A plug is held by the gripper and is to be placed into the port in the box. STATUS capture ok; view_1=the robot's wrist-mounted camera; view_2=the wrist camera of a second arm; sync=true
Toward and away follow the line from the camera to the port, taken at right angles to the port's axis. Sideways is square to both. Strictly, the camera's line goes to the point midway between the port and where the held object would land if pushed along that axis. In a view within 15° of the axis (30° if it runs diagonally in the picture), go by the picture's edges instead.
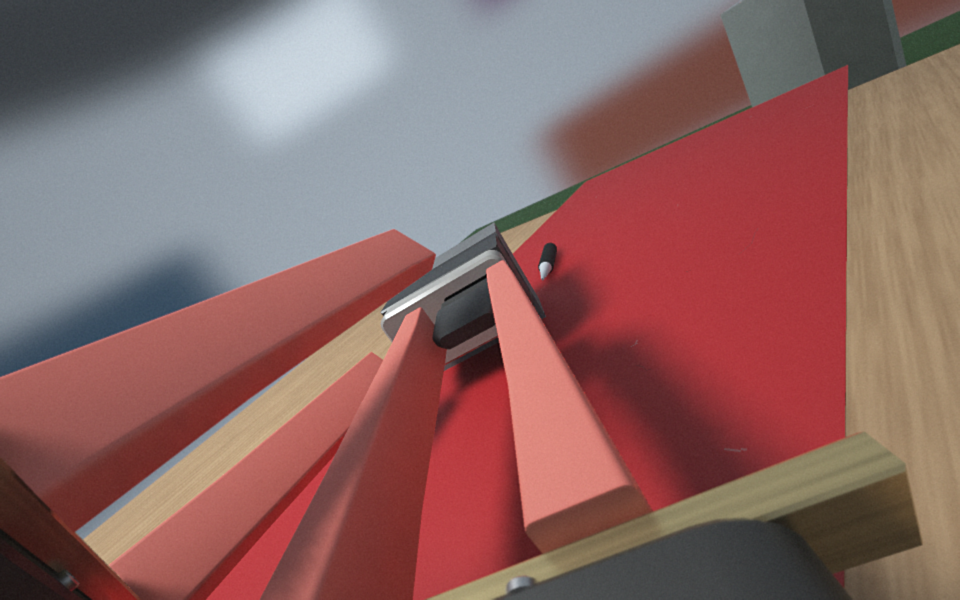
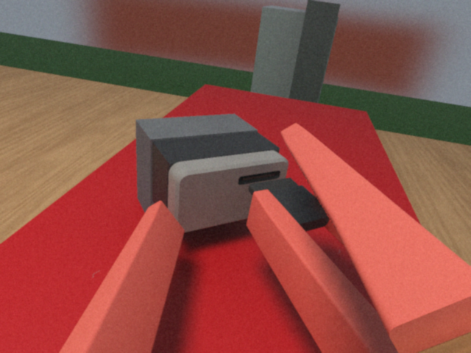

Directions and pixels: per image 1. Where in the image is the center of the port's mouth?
(470, 289)
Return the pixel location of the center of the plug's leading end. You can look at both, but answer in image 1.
(468, 293)
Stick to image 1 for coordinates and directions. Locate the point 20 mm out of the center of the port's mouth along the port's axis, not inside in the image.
(469, 302)
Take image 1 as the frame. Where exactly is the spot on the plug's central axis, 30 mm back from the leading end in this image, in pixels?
(467, 321)
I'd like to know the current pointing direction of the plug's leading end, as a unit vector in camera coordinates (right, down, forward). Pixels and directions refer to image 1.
[0.00, -0.40, 0.92]
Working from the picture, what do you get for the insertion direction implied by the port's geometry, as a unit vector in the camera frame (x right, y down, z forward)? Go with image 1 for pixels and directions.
[0.03, -0.34, 0.94]
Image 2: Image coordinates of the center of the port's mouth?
(259, 177)
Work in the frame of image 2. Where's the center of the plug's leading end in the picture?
(270, 183)
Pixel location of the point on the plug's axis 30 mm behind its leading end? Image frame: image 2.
(299, 214)
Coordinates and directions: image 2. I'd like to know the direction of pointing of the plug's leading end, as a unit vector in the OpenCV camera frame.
[-0.45, -0.53, 0.71]
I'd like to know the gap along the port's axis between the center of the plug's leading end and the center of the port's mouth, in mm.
11 mm
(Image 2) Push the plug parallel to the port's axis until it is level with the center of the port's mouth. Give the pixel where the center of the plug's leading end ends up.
(260, 175)
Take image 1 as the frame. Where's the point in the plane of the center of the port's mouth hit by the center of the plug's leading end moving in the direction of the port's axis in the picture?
(469, 287)
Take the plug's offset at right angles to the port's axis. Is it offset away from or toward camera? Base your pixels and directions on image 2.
Toward
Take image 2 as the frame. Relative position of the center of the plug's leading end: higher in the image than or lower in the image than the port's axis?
higher
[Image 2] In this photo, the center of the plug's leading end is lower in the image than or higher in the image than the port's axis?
higher
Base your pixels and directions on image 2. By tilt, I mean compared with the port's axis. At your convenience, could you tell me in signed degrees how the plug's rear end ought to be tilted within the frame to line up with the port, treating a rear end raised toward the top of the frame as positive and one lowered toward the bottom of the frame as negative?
+4°
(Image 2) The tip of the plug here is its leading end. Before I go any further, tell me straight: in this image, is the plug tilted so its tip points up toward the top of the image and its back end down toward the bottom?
Yes
